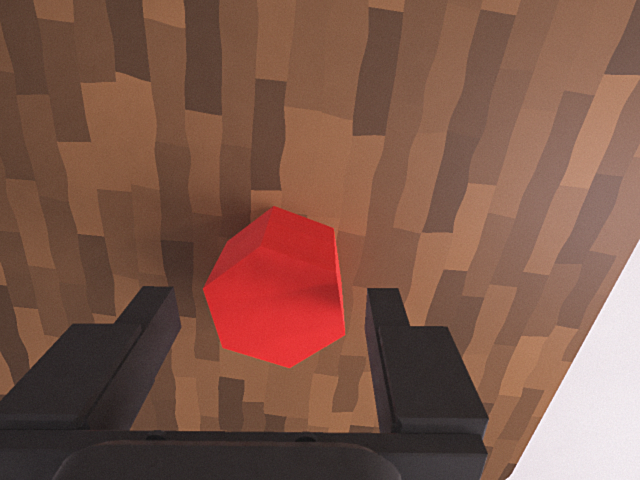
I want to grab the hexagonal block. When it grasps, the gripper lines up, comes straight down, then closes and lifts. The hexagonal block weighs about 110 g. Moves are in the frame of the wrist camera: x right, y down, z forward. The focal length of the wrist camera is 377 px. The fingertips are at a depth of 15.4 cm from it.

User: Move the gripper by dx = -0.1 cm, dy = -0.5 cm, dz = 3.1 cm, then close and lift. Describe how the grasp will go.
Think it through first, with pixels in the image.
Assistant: Open fingertips: [200, 284] and [354, 285]
Their height above the table: 2.2 cm
Way in: clear.
The fingers overlap it by 2.2 cm from their tips.
Width at the pads: 5.9 cm
Once gripped, the pads press on it about 5° from head-on.
Weight: about 110 g
Center of mass: [281, 284], 0.1 cm horizontally from the middle of where it's gripped
The pads can hold that.
Answer: It's held firmly, and lifts cleanly.

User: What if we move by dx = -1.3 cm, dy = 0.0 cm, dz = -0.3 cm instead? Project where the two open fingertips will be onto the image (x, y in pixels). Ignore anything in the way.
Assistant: [144, 306] and [334, 307]

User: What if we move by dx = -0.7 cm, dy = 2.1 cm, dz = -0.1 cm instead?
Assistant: [160, 357] and [348, 359]

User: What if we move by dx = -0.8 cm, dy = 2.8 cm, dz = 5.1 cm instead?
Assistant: [198, 340] and [338, 342]

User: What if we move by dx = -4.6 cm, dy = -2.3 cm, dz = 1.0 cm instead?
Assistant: [81, 248] and [255, 250]

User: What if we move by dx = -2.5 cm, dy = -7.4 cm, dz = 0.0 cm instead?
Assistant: [117, 124] and [303, 124]

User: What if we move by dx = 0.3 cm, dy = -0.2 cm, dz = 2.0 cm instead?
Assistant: [202, 292] and [367, 293]
